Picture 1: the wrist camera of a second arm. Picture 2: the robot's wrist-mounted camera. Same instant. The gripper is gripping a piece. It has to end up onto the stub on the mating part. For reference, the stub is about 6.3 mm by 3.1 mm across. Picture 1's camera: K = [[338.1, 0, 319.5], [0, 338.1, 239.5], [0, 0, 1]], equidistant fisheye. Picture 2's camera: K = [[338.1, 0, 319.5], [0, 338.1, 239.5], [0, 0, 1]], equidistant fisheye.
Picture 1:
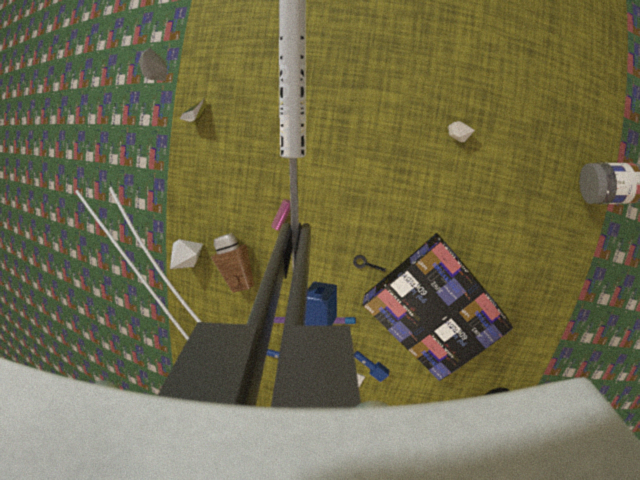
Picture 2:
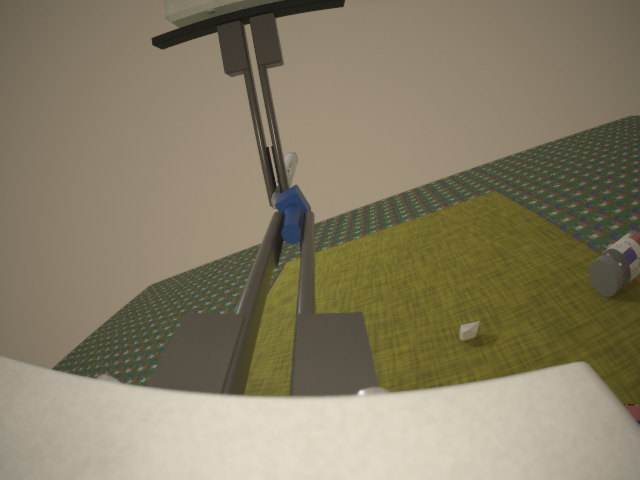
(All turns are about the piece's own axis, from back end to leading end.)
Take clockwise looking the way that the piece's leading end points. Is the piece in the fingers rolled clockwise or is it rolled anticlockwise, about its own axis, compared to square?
anticlockwise
